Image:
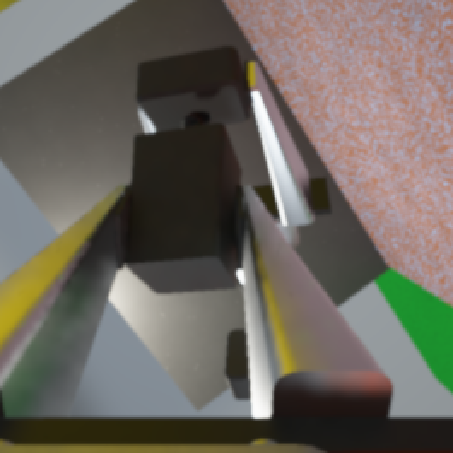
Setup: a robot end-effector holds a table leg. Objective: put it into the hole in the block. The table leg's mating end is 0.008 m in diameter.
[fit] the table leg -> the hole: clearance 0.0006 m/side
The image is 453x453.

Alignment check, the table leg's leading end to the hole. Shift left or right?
Right

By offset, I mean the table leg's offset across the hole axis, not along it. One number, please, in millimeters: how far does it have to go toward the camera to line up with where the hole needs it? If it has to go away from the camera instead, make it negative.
-2.9 mm

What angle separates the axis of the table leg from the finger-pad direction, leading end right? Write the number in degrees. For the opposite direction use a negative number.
0

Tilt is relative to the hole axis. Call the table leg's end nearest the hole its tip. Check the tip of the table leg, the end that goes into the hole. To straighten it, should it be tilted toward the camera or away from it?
Toward the camera

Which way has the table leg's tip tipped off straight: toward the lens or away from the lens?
Away from the lens, by 5°.

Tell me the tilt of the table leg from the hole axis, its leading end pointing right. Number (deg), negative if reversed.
3

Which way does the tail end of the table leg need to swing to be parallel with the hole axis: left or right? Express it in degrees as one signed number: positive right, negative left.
3
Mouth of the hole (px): (199, 118)
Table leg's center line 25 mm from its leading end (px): (189, 176)
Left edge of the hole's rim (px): (187, 118)
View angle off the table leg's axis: 51 deg
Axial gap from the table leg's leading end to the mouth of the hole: 3.2 mm
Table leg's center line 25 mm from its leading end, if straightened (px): (192, 180)
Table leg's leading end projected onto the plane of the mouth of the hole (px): (192, 114)
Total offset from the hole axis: 3.9 mm
